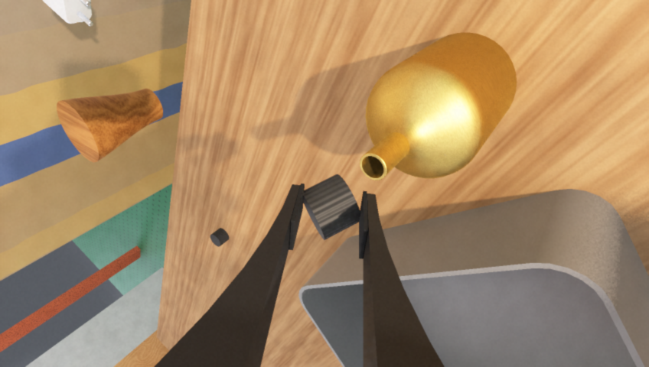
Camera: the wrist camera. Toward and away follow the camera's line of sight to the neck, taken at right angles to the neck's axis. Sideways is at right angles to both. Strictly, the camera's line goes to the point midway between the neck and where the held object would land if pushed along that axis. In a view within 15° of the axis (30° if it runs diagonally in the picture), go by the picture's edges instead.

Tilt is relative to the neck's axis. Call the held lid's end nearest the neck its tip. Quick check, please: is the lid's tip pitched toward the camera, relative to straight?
Yes
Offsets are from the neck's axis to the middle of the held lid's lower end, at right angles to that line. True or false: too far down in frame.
True
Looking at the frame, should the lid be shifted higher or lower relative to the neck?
Higher
